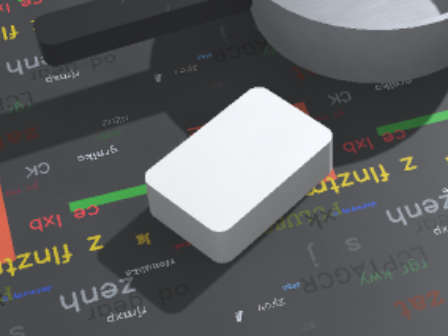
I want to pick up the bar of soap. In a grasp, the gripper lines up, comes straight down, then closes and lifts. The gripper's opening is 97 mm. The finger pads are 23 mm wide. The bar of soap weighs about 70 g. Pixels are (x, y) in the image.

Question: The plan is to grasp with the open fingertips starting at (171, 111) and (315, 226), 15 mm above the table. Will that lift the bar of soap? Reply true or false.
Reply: true
